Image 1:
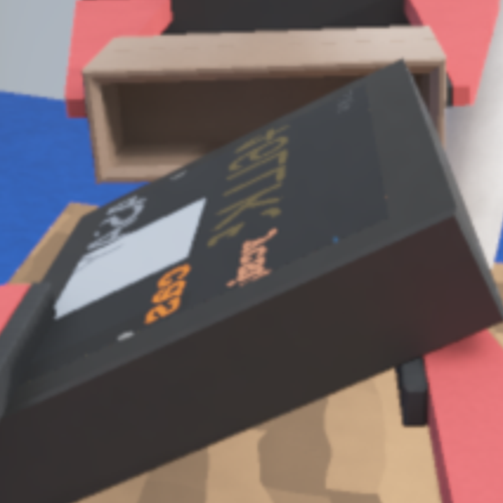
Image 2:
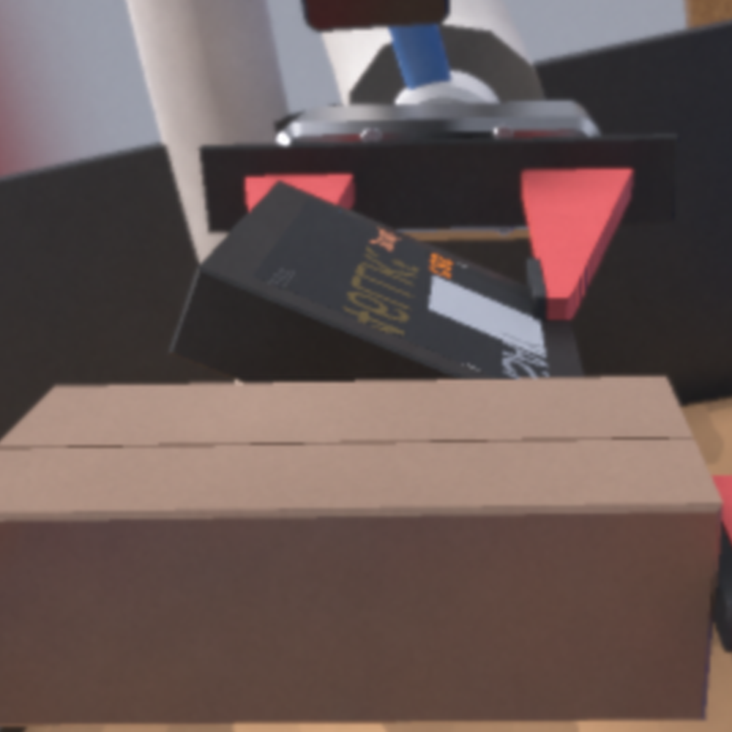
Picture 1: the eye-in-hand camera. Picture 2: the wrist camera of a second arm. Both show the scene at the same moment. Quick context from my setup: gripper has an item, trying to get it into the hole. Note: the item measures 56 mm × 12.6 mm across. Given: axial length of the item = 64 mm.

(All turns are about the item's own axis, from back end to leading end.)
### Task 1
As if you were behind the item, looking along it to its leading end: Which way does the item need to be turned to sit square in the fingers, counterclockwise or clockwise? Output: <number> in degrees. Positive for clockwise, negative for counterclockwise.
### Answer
24.7

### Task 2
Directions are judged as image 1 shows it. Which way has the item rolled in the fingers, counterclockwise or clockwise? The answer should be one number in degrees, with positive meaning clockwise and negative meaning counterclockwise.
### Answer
-24.7

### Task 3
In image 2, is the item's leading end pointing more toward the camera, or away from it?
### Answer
toward

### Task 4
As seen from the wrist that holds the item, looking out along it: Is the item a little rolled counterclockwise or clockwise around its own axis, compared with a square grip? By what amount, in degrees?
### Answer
counterclockwise, 24.7°
